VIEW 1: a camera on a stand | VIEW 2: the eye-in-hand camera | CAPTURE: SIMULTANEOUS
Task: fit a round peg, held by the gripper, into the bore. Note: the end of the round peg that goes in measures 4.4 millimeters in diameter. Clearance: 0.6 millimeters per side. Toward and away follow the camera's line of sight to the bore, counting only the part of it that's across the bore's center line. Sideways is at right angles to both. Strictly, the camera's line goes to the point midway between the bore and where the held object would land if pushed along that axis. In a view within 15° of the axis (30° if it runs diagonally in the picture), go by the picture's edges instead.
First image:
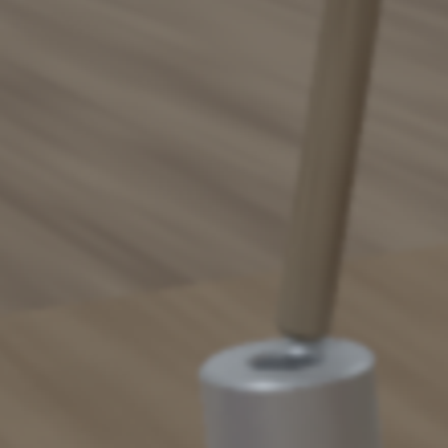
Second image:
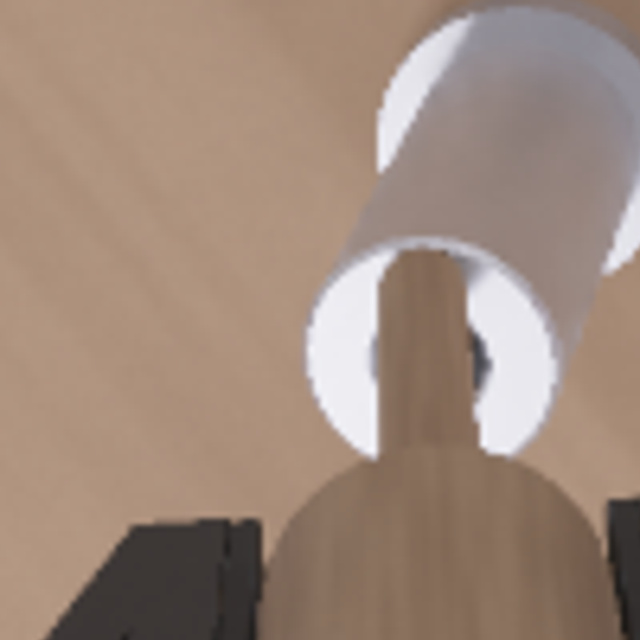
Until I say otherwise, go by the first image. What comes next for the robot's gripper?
Tilt the round peg's rear end 13.7° left and 2.3° closer to the camera, pivoting on its leading end. Shift the round peg 0.13 cm left and 0.43 cm closer to the camera. Then slide it straight in.
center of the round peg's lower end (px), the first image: [301, 337]
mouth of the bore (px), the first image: [286, 359]
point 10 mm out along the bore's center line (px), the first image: [274, 233]
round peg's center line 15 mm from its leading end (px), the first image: [330, 149]
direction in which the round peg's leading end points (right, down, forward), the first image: [-0.14, 0.98, 0.15]
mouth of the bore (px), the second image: [429, 364]
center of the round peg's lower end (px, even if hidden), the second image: [421, 286]
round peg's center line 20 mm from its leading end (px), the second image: [427, 419]
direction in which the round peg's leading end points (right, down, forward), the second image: [0.05, -0.45, 0.89]
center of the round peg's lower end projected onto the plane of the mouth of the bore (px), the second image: [423, 282]
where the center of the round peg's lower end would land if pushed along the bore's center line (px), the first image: [301, 344]
